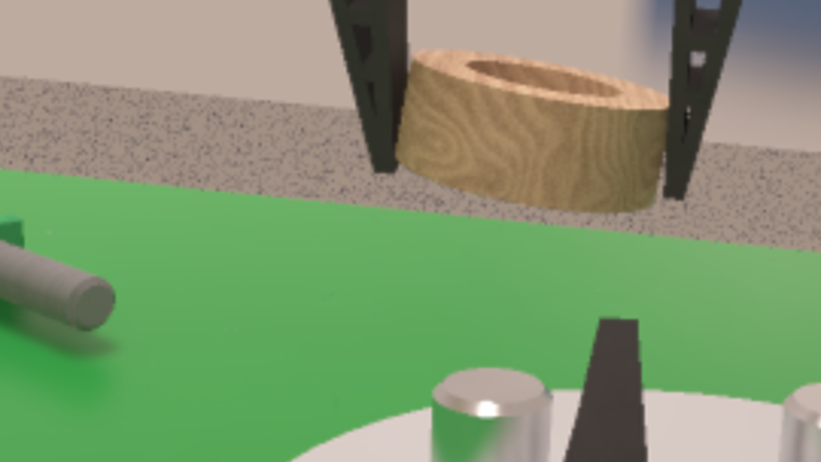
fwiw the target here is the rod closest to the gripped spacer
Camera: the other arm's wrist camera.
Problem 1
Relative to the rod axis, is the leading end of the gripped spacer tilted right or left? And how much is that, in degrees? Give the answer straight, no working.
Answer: Left, 7 degrees
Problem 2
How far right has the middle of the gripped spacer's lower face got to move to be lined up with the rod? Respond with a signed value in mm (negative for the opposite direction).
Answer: -4.2
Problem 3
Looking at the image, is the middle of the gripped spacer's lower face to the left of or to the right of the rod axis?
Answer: Right
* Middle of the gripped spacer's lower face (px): (526, 177)
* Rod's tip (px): (493, 385)
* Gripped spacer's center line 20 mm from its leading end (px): (544, 80)
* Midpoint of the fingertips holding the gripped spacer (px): (532, 173)
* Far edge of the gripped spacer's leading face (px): (526, 152)
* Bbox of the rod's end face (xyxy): [443, 368, 543, 403]
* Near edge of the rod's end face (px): (492, 403)
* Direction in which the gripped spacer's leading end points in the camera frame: [-0.19, 0.97, 0.16]
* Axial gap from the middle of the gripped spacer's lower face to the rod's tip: 44.4 mm
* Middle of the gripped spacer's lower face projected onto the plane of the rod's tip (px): (514, 386)
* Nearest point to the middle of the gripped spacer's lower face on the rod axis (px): (505, 175)
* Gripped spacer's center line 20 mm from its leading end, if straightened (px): (531, 78)
